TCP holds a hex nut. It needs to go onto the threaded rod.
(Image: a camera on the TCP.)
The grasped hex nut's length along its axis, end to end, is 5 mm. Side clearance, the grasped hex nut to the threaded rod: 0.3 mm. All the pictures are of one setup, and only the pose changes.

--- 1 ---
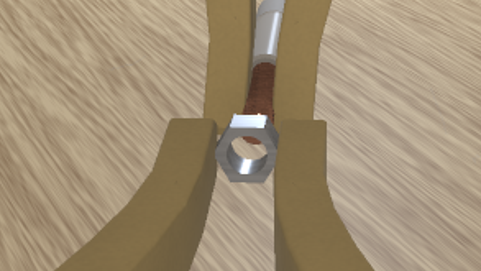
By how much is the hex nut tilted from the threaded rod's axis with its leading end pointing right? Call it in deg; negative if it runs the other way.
+3
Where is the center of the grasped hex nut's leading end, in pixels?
(251, 141)
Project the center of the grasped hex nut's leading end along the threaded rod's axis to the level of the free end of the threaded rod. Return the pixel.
(255, 117)

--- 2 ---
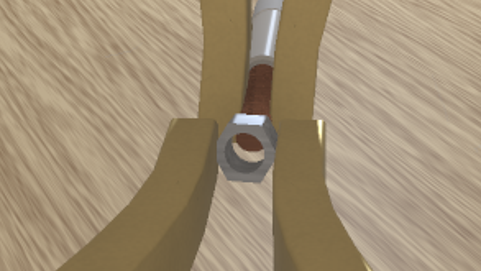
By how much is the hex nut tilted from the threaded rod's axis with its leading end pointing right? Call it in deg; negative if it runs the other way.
+10
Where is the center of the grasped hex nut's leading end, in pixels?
(251, 142)
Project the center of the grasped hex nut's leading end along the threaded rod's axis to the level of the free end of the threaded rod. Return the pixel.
(252, 138)

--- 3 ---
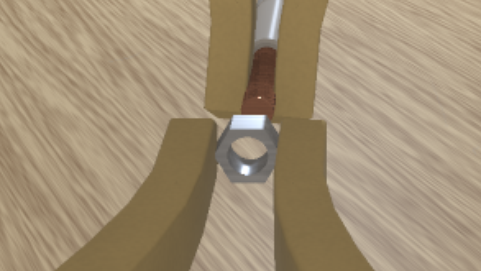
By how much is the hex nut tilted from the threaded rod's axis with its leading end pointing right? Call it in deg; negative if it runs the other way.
0
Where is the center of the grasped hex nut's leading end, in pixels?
(250, 140)
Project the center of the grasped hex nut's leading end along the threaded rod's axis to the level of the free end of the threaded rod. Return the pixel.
(255, 112)

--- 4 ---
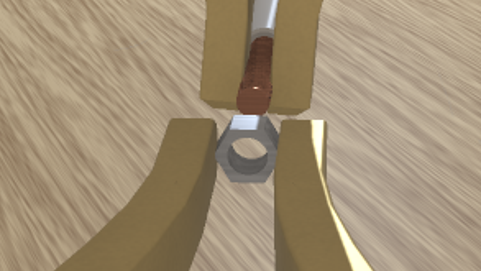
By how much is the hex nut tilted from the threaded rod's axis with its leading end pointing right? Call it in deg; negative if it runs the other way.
+1
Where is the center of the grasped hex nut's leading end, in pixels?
(251, 140)
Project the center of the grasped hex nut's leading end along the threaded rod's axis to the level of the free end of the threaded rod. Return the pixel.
(255, 120)

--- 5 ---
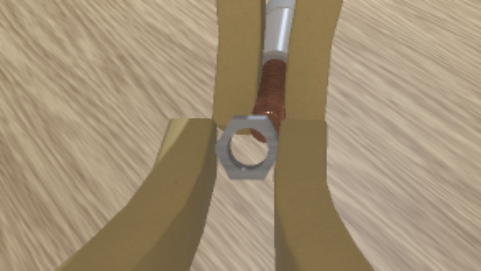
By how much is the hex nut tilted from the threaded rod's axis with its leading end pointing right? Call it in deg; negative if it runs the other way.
+3
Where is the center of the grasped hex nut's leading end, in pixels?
(250, 144)
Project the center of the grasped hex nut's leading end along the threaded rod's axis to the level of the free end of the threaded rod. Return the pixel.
(252, 132)

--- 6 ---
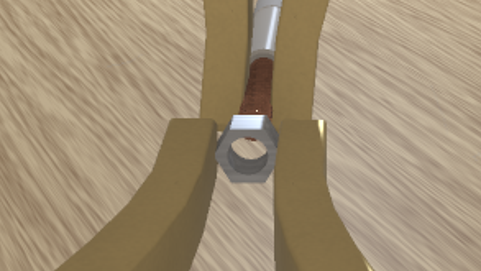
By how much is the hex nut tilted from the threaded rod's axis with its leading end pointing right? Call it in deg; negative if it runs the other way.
0
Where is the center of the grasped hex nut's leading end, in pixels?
(250, 140)
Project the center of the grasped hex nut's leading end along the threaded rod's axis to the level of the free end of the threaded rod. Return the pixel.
(253, 126)

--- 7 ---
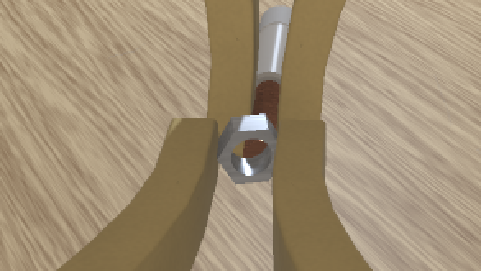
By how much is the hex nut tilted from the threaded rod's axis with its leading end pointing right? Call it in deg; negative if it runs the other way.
-11
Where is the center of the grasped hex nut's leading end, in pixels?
(248, 140)
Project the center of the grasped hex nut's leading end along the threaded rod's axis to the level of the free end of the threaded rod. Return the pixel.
(249, 135)
